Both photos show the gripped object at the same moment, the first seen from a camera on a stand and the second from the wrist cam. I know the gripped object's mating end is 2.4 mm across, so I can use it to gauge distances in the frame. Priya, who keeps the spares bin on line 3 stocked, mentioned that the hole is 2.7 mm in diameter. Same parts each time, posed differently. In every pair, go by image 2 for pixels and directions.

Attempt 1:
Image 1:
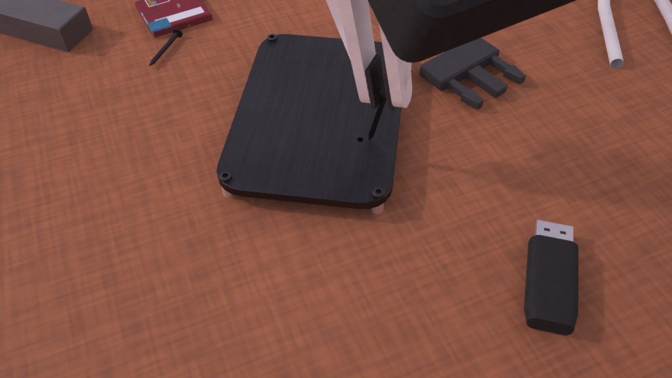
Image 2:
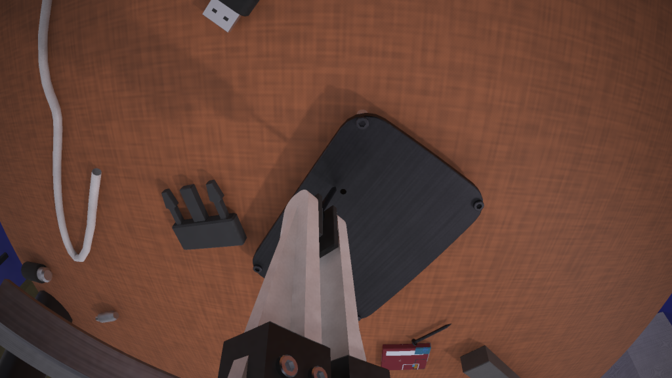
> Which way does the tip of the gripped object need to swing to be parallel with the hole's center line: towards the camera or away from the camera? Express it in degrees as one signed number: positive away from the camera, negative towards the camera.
-8
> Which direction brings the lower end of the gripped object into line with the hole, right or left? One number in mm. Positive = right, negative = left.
3.5
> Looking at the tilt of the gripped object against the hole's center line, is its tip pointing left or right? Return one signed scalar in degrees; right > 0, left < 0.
8
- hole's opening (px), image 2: (343, 191)

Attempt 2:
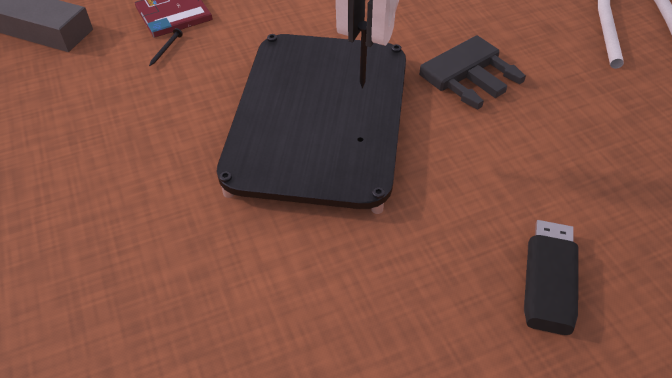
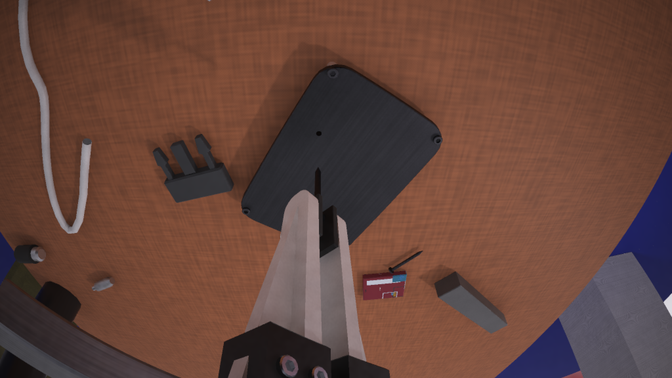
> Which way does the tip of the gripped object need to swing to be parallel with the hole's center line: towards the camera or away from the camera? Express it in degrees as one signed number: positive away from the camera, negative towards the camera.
0
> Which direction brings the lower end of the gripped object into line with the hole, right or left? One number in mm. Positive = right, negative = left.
0.0
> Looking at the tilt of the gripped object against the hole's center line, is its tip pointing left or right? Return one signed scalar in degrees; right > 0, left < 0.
0
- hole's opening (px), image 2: (318, 133)

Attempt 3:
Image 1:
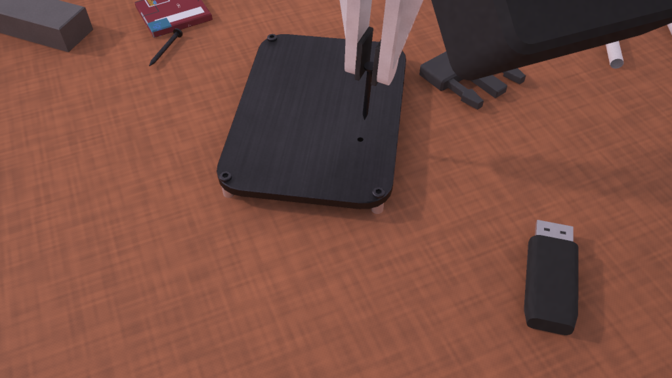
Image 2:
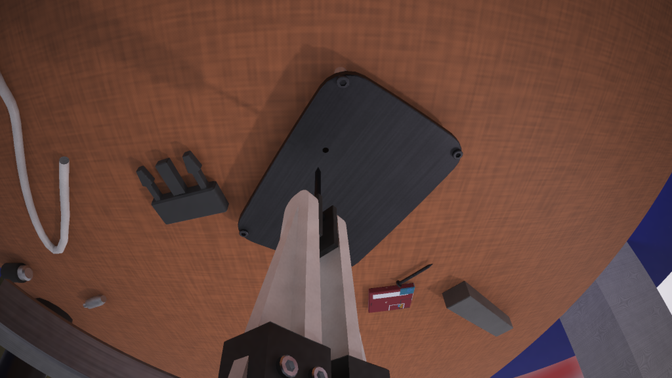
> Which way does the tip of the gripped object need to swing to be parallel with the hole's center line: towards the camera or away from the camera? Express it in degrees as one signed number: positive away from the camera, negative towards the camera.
-2
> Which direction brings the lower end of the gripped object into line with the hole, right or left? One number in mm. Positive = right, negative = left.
3.5
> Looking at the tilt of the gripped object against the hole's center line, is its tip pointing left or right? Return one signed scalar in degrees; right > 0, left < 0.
2
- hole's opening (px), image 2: (325, 150)
